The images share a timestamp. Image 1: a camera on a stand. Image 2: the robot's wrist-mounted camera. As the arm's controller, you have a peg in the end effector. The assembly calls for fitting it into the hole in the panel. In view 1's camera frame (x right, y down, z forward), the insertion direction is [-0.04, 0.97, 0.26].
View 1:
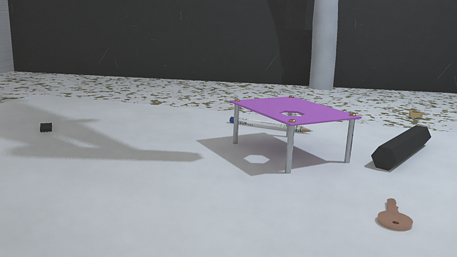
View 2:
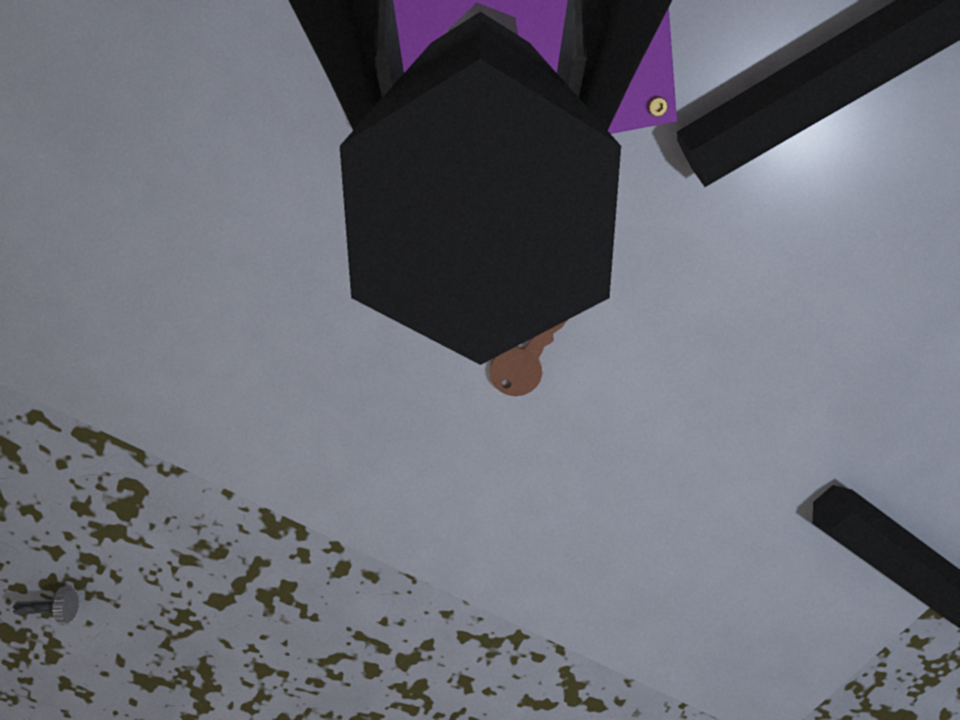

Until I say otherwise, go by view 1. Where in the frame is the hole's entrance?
[292, 113]
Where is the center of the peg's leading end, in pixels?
[298, 29]
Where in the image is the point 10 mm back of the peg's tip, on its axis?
[299, 16]
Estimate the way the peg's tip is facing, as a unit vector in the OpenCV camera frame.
[-0.04, 0.97, 0.26]
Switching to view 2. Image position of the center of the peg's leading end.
[480, 72]
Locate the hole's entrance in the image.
[484, 46]
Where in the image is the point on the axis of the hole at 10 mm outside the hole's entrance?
[484, 48]
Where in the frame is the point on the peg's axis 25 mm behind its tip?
[480, 87]
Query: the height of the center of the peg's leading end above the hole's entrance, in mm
71.4
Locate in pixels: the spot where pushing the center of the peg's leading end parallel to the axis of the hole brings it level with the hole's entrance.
[480, 47]
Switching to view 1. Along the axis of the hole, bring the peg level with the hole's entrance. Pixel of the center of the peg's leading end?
[291, 113]
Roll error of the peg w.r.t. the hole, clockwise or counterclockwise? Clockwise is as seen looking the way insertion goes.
clockwise
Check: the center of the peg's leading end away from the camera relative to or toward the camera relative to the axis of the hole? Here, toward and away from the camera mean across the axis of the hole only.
toward
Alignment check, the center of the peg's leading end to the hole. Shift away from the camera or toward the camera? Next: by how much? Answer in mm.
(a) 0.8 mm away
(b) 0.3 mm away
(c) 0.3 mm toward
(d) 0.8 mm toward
a
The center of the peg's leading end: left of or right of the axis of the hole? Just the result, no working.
left
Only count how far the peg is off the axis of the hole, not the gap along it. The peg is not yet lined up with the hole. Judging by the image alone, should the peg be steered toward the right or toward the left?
Toward the right
